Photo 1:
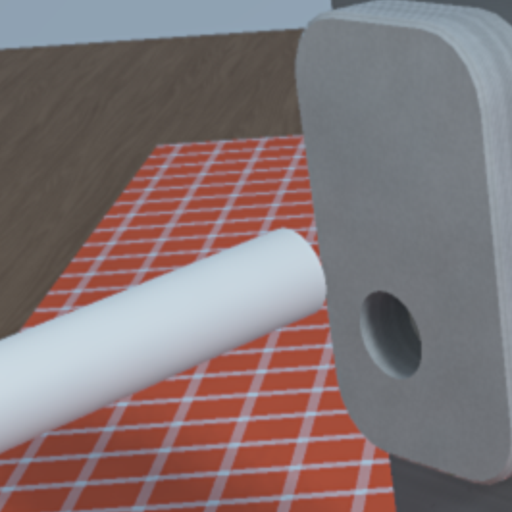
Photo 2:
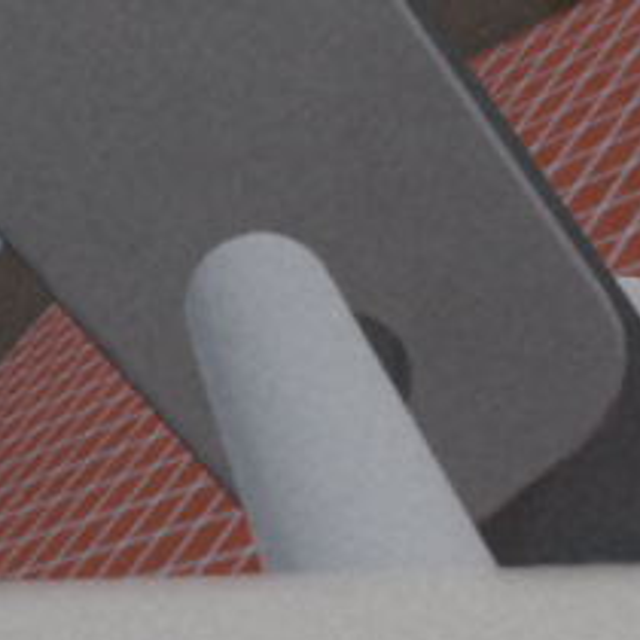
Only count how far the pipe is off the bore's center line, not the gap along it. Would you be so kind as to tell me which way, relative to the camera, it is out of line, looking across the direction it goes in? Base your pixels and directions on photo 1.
Toward the camera
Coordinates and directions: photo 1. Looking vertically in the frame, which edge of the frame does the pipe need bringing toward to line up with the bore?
The bottom edge
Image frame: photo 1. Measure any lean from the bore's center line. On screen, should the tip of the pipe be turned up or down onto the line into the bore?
down
